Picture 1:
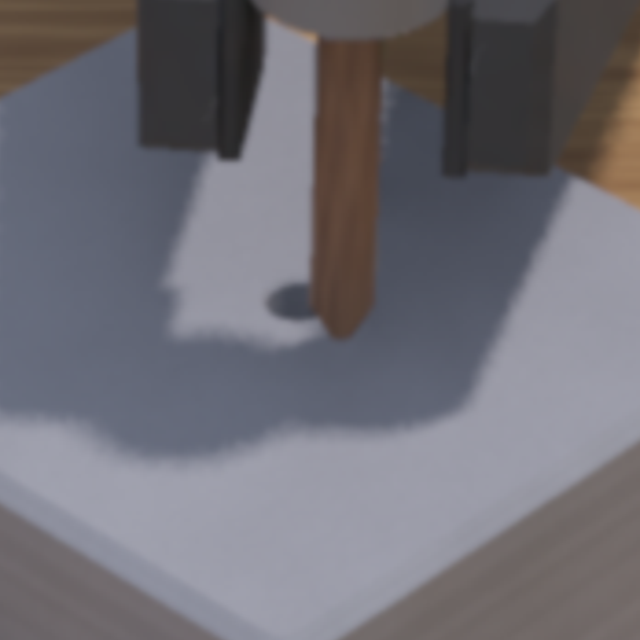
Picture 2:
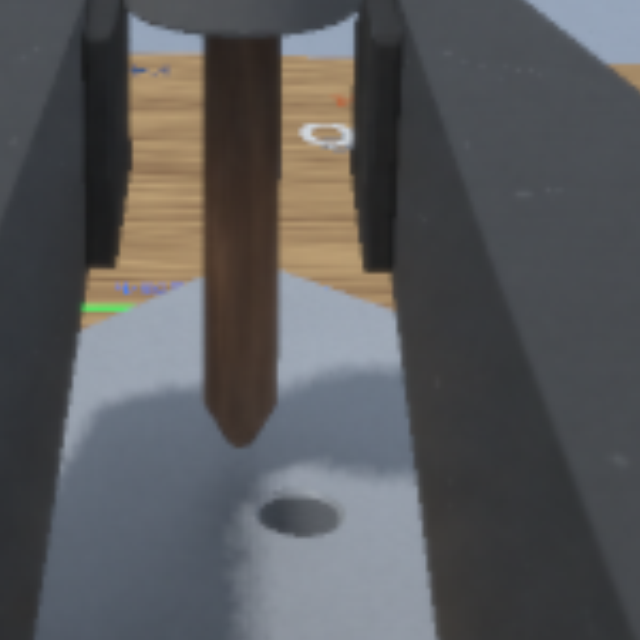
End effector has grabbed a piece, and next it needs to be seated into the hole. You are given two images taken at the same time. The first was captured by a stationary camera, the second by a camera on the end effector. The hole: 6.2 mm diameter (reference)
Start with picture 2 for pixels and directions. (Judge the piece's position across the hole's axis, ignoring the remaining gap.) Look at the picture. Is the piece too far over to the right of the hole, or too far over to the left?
left
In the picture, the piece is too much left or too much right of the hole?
Too much left
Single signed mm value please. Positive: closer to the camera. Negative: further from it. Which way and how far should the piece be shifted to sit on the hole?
7.4
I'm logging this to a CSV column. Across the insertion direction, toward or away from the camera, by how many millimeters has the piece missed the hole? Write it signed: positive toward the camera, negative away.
-7.4
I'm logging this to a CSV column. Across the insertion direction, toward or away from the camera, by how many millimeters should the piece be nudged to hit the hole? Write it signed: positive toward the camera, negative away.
7.4
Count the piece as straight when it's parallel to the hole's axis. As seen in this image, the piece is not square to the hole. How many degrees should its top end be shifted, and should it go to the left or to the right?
2 degrees, to the right
